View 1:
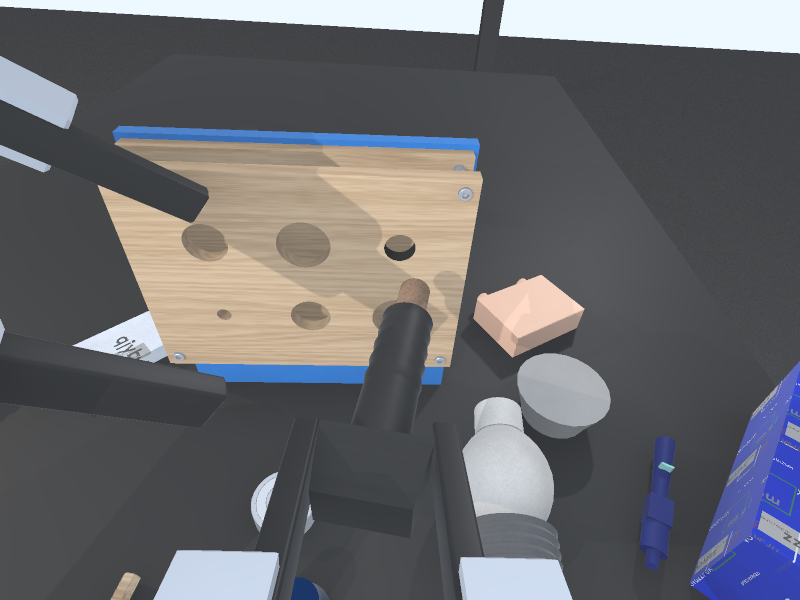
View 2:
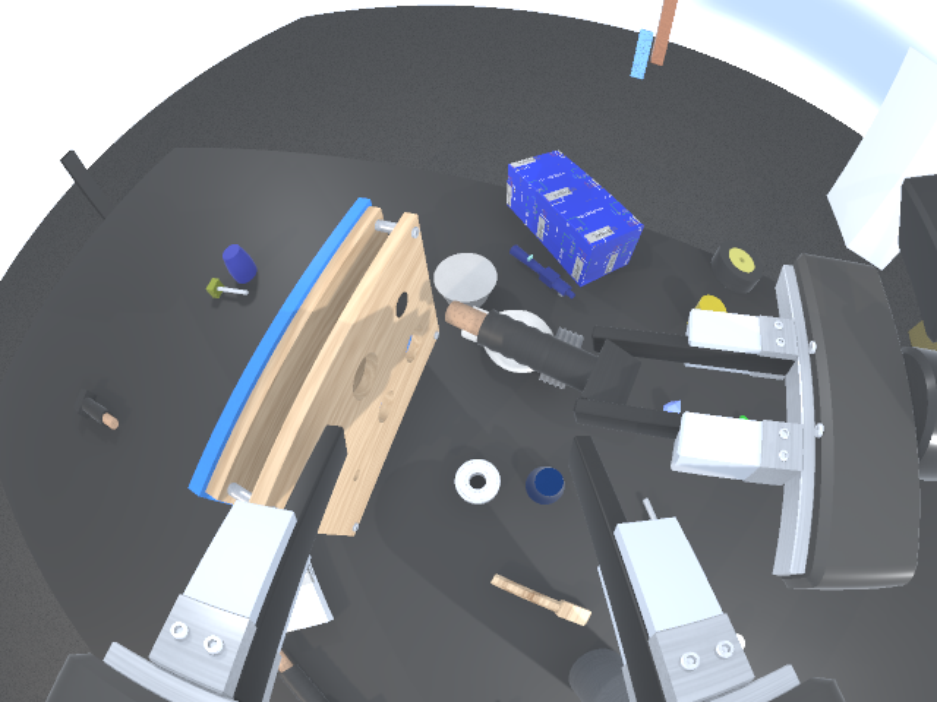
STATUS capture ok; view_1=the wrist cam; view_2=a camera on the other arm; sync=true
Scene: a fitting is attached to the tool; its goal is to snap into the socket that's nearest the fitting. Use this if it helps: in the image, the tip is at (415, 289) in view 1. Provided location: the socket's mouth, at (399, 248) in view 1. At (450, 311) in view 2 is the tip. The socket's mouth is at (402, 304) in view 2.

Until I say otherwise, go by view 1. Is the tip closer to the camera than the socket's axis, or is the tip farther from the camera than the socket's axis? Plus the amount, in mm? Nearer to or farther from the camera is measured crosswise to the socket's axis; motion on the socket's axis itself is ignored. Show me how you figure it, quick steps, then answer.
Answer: View 1: tip at (415, 289), socket at (399, 248)
View 2: tip at (450, 311), socket at (402, 304)
Let g be the gap along the axis, d the offset away from view 1's camera, and s the offset to the right in view 1
s ≈ 4.8 mm
In view 1 it looks 14.9 mm out along the axis: 0.57 g + 0.82 d - 0.02 s = 14.9
In view 2 it looks 21.7 mm out along the axis: 0.93 g + 0.34 d + 0.15 s = 21.7
Solving: g = 21.3 mm, d = 3.5 mm
So: Farther, 3.5 mm
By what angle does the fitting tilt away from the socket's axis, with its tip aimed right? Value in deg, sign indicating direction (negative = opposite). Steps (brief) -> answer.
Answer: Tip at (415, 289)
50 mm back along its center line: (389, 397)
If it were straight, that would be at (423, 405)
The difference has a component of 34.1 px left
At about 3.63 px/mm, that's 34.1 / 3.63 = 9.4 mm
Its tail end leans asin(9.4 / 50) = 11° that way, so its tip points right
So: 11
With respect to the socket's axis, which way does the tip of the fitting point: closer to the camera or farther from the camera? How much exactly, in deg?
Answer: Farther, 4°
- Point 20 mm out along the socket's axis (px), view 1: (401, 280)
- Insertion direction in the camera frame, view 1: [-0.02, -0.66, 0.75]
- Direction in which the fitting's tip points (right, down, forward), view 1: [0.17, -0.61, 0.77]
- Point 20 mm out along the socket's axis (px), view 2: (443, 316)
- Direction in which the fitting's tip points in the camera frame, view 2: [-0.87, -0.40, 0.29]
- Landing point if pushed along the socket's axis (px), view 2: (407, 299)
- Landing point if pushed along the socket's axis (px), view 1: (412, 254)
